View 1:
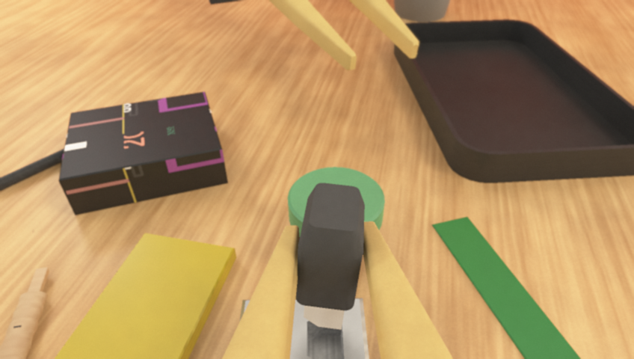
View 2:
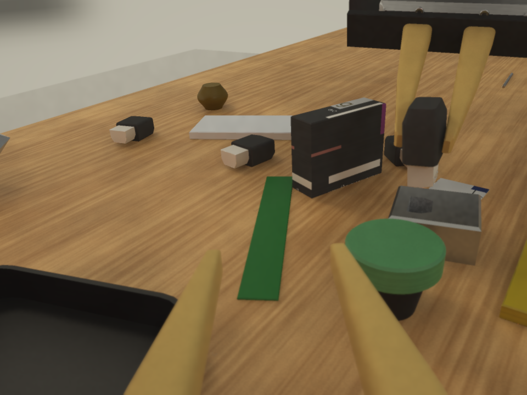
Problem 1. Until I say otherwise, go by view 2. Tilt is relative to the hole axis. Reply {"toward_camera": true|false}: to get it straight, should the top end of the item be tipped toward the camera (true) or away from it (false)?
{"toward_camera": false}
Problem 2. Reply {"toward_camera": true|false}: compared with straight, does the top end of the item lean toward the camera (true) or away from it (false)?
{"toward_camera": true}
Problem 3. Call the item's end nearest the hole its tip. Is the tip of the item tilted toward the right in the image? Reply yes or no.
yes
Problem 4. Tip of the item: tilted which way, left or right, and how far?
4° to the right
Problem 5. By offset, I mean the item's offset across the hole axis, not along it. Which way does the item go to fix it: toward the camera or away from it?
Away from the camera, 2.2 mm.
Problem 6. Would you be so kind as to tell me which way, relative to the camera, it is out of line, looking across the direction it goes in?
Toward the camera
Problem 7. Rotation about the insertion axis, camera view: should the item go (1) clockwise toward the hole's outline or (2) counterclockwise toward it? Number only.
2
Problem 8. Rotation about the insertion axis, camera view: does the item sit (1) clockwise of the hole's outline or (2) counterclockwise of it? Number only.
1
